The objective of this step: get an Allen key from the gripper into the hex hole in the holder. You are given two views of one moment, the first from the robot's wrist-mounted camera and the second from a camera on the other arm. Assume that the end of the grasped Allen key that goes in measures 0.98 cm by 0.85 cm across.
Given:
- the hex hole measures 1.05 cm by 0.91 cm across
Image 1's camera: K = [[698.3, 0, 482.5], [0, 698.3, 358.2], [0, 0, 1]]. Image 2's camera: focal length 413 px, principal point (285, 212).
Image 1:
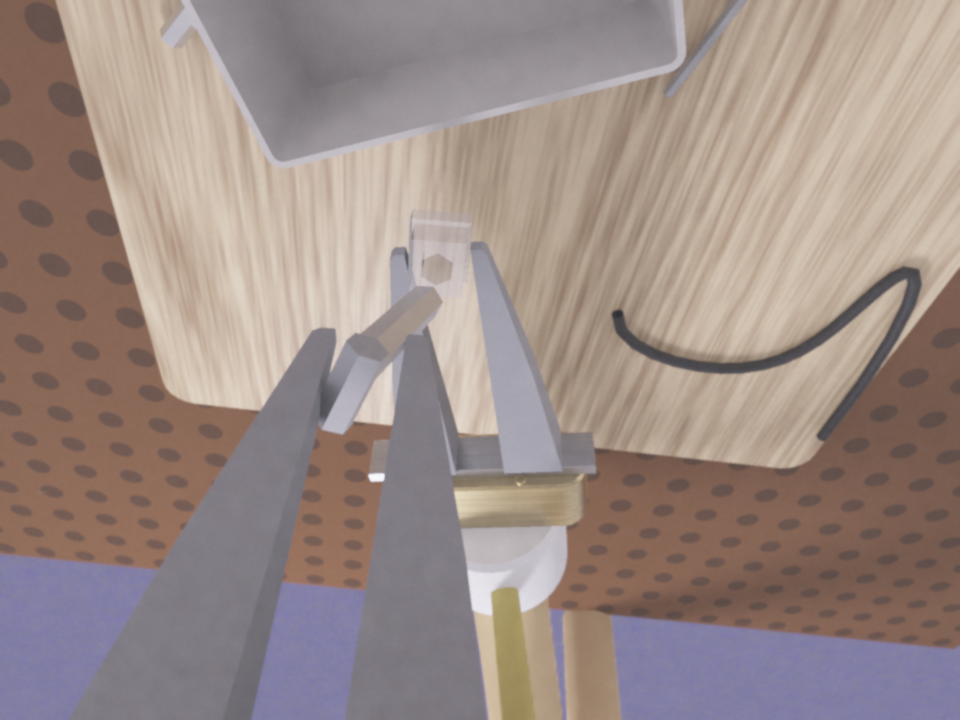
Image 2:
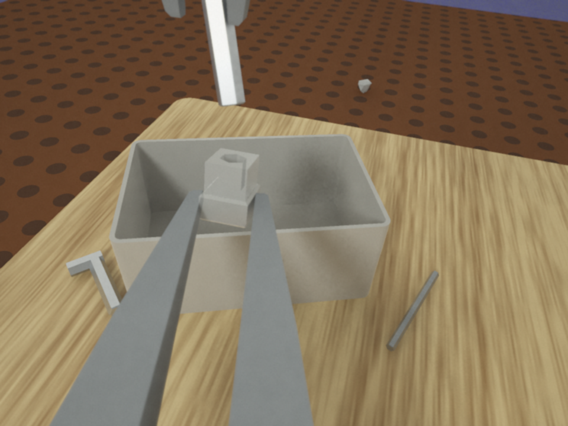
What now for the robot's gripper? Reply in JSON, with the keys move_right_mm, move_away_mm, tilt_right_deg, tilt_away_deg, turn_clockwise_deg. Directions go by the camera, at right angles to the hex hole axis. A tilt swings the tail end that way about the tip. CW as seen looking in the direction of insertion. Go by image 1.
{"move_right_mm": 1.4, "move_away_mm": -0.9, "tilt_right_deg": 15, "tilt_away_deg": 5, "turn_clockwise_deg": -23}
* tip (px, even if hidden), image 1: (426, 300)
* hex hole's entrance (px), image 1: (436, 269)
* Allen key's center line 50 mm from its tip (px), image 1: (350, 372)
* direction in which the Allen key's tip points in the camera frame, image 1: [0.24, -0.37, 0.90]
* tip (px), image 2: (232, 105)
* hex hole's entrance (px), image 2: (233, 158)
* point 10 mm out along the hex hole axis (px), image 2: (234, 133)
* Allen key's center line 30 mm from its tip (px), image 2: (218, 13)
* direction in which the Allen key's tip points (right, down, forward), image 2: [0.11, 0.94, 0.31]
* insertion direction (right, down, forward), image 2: [-0.11, 0.88, 0.45]
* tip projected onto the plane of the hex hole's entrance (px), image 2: (229, 158)
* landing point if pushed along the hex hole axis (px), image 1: (431, 271)
